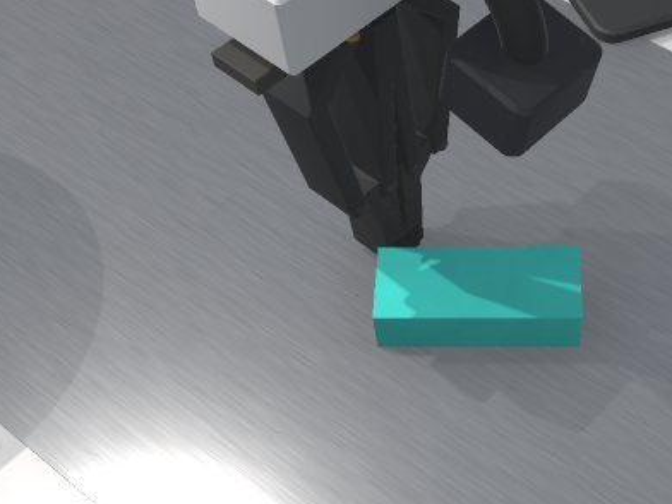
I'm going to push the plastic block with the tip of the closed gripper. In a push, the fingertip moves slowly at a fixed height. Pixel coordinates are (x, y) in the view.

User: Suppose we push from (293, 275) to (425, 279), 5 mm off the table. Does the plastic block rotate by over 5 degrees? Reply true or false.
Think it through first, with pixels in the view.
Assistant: In the view, it goes mostly right.
The center of mass is at (478, 297). Projected to the push's height, it's at (478, 304).
The push's line passes above the center of mass.
Pushing right, above the center of mass, turns it clockwise.
Answer: true
